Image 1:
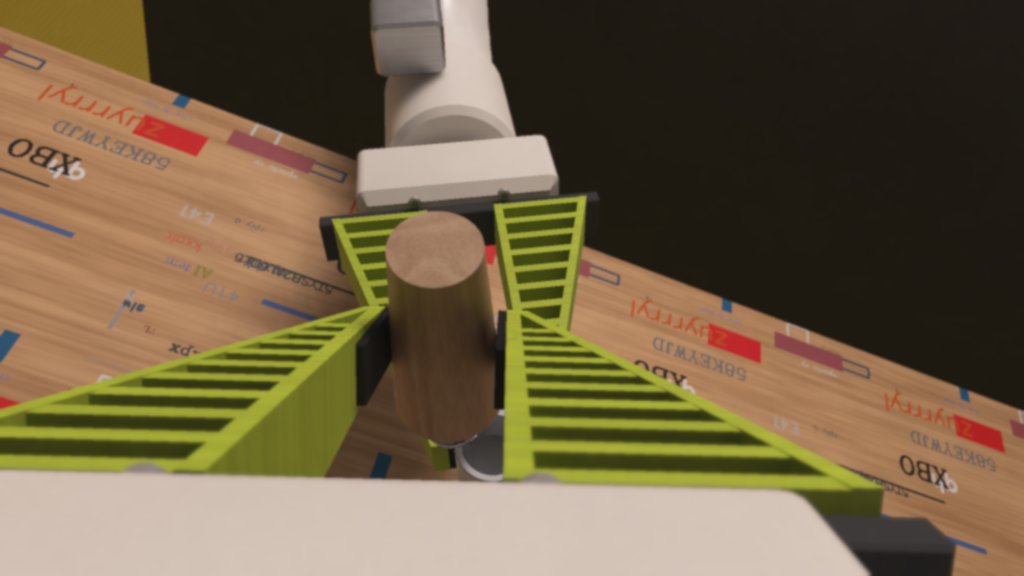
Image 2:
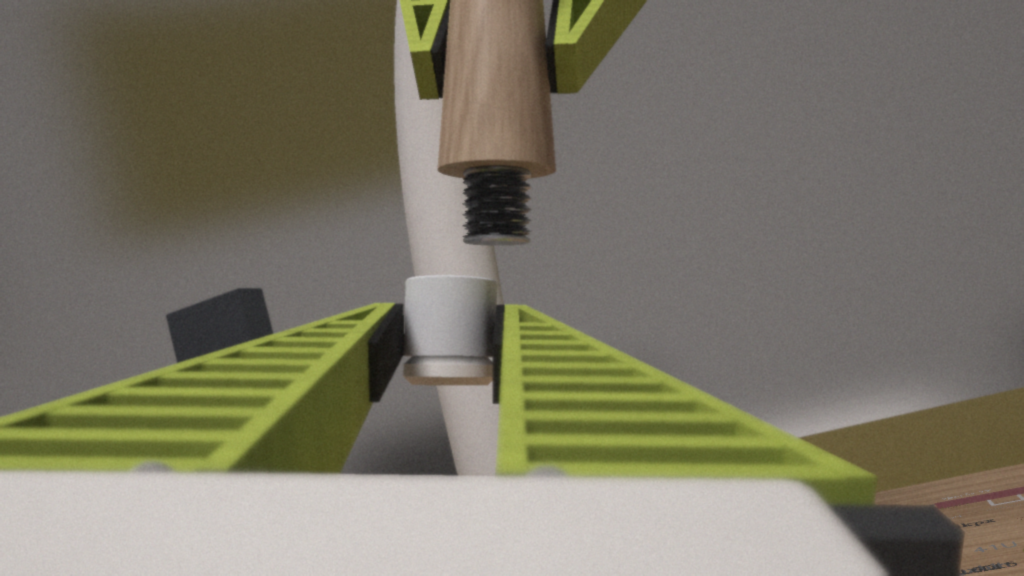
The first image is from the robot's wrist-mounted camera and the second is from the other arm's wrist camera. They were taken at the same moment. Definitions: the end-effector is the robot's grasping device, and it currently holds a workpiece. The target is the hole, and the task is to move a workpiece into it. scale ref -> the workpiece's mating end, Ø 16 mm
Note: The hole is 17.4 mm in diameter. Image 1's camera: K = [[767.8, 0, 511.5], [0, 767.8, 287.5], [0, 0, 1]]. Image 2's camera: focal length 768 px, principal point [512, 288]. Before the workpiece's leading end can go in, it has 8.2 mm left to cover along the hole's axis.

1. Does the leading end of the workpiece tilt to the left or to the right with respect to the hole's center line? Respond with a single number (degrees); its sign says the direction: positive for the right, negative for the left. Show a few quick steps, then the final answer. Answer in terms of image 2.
Leading end at [496, 243]
50 mm back along its center line: [496, 25]
If it were straight, that would be at [499, 33]
The difference has a component of 3.5 px to the left
At about 4.31 px/mm, that's 3.5 / 4.31 = 0.8 mm
Its tail end leans asin(0.8 / 50) = 1° that way, so its leading end points to the right
So: +1
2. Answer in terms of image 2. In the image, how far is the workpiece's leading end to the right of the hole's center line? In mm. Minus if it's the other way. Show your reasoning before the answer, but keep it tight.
Leading end at [496, 243], hole at [451, 280]
Gap along the axis ≈ 8.2 mm
Pushed straight in, it lands at [496, 278]
Its miss has a component of 44.6 px to the right
Scale that way ≈ 4.37 px/mm
Offset = 44.6 / 4.37 = 10.2 mm
So: +10.2
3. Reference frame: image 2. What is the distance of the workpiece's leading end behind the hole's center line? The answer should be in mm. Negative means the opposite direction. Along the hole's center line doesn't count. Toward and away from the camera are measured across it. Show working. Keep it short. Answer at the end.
Image 2: leading end at [496, 243], hole at [451, 280]
Image 1: leading end at [452, 422], hole at [493, 444]
Let g be the gap along the axis, d the offset away from image 2's camera, and s the offset to the right in image 2
s ≈ 10.2 mm
In image 2 it looks 8.8 mm out along the axis: 0.99 g - 0.12 d = 8.8
In image 1 it looks 5.8 mm out along the axis: 0.33 g - 0.93 d - 0.15 s = 5.8
Solving: g = 8.3 mm, d = -4.9 mm
So: -4.9
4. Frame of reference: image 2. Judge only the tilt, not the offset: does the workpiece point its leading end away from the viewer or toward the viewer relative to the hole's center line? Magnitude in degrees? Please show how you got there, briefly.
Leading end at [496, 243]
50 mm back along its center line: [496, 25]
If it were straight, that would be at [499, 33]
The difference has a component of 8.9 px toward the viewer
At about 1.93 px/mm, that's 8.9 / 1.93 = 4.6 mm
Its tail end leans asin(4.6 / 50) = 5° that way, so its leading end points away from the viewer
So: Away, 5 degrees
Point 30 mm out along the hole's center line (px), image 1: [492, 401]
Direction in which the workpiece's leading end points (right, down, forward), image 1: [-0.02, 0.59, 0.81]
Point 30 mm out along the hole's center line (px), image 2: [454, 154]
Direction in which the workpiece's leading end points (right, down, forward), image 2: [0.00, 1.00, -0.02]
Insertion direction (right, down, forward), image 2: [-0.01, 0.99, -0.11]
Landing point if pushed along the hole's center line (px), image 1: [453, 432]
